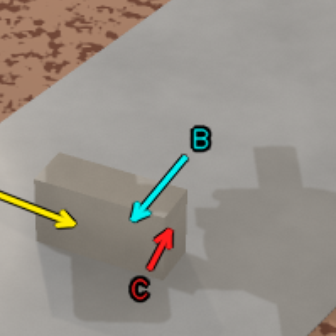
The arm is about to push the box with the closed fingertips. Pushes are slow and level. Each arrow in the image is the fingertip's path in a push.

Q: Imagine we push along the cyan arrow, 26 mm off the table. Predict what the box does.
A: It slides, and turns clockwise by about 45° (seen from above).
